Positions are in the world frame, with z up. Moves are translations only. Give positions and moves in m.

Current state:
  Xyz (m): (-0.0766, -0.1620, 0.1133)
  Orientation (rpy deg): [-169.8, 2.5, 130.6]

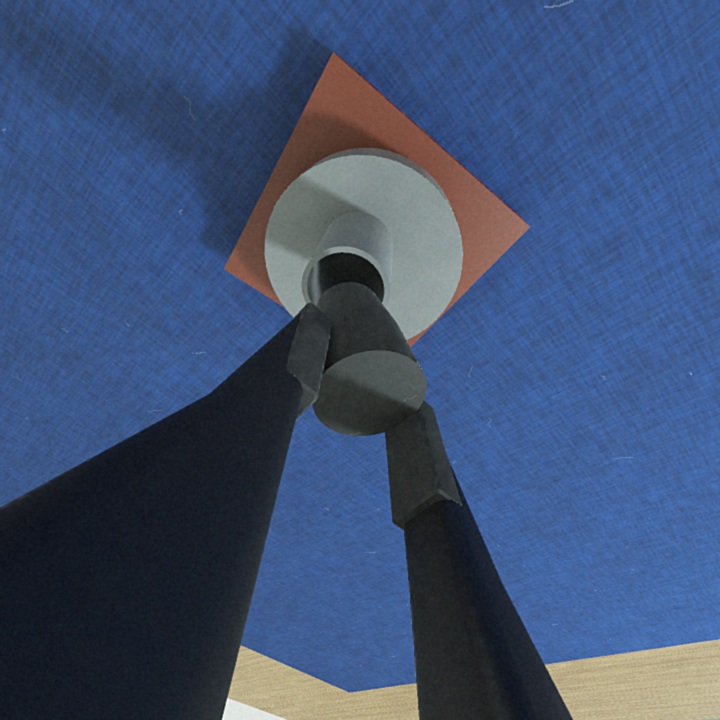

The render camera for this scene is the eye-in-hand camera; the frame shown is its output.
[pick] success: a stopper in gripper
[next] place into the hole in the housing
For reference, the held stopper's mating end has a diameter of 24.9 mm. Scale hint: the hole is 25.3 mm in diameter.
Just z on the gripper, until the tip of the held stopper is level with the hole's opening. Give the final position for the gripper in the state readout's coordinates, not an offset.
(-0.0766, -0.1620, 0.1033)
